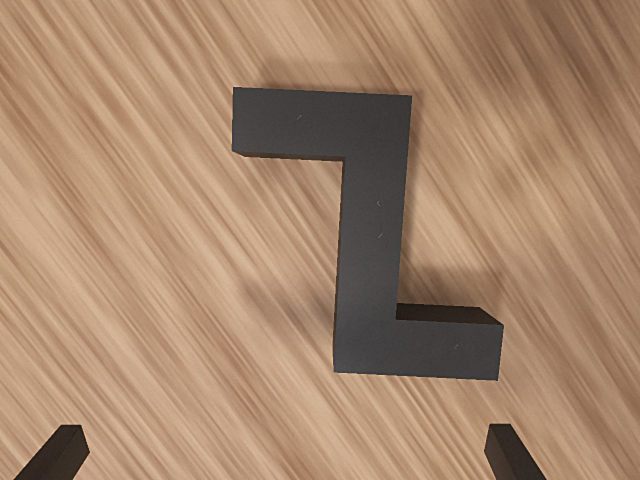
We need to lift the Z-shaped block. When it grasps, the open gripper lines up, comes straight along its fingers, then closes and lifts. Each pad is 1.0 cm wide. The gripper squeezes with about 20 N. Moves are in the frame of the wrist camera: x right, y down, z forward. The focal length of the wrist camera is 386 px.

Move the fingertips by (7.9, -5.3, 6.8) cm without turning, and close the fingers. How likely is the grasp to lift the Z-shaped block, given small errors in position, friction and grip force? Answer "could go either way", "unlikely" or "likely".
unlikely

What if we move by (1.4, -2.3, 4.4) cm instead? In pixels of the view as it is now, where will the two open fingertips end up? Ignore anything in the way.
(197, 314) and (472, 312)

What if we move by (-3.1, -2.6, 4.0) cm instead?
(67, 308) and (349, 306)

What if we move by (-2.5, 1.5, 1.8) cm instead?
(39, 458) and (376, 458)

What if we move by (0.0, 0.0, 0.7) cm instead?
(102, 425) and (474, 424)

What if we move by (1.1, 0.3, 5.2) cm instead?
(195, 376) and (456, 375)

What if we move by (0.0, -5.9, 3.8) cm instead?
(150, 214) and (437, 212)
